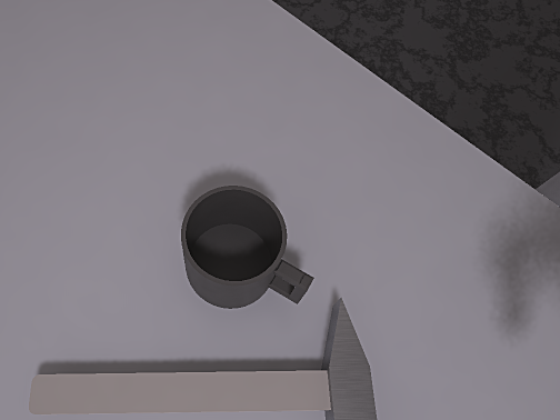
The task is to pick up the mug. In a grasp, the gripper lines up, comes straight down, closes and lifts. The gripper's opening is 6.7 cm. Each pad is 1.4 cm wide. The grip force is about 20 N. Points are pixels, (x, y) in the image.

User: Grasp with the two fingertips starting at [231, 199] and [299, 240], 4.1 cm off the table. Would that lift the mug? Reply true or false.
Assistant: false
